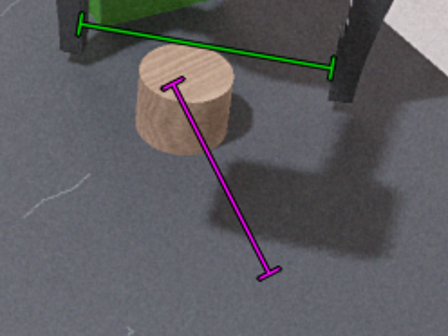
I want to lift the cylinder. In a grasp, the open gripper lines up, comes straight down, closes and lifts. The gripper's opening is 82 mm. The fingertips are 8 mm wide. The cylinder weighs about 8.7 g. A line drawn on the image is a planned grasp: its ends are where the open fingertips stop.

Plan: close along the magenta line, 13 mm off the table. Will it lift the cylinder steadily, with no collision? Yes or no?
No
